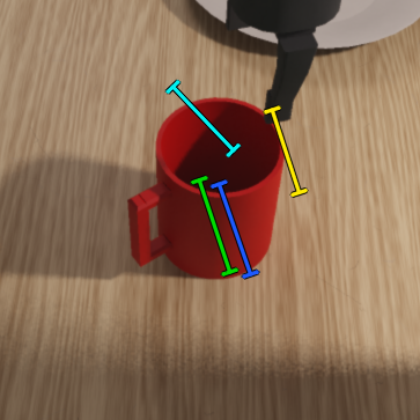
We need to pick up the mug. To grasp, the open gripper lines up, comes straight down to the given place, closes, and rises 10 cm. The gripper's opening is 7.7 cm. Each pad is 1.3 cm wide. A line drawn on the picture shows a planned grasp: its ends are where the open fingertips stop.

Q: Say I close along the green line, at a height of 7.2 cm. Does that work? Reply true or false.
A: true
